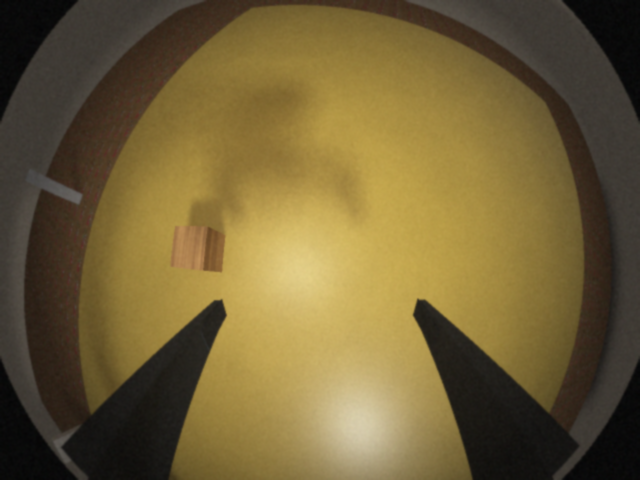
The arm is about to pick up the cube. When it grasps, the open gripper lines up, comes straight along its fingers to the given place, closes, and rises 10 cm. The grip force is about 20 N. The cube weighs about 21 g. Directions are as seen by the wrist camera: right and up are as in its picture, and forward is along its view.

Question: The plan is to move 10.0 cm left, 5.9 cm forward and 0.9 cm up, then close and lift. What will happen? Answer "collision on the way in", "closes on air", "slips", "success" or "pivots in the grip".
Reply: success

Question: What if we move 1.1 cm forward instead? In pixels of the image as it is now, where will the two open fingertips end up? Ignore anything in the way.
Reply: (233, 301) and (406, 301)

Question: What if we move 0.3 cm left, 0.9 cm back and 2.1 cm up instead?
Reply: (207, 269) and (420, 269)
